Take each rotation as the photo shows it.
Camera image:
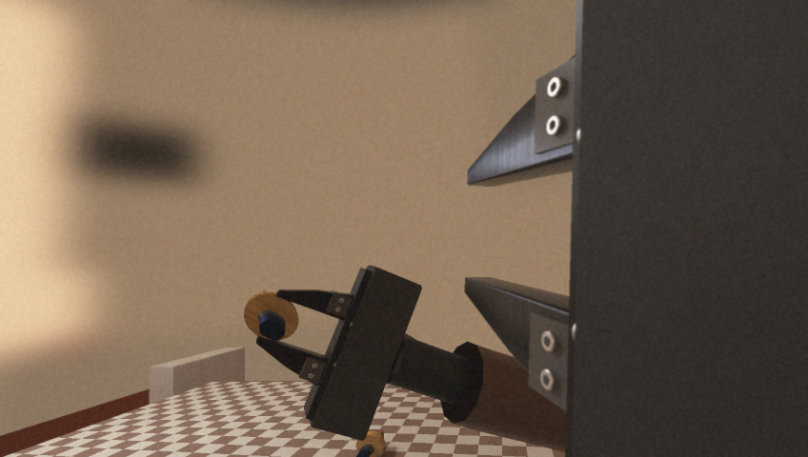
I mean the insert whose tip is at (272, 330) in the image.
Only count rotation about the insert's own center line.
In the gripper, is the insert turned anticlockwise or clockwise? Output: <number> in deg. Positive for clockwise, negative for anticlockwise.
8
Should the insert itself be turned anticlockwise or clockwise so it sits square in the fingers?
anticlockwise
